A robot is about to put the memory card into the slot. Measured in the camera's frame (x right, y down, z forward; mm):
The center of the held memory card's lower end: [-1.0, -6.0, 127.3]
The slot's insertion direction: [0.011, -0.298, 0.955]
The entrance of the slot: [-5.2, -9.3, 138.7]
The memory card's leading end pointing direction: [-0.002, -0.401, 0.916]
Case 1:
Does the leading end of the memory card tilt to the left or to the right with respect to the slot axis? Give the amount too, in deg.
left, 1°

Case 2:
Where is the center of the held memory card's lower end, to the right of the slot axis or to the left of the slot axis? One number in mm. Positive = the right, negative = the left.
4.3

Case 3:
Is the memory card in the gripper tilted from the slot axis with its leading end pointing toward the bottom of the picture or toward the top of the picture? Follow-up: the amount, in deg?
up, 6°
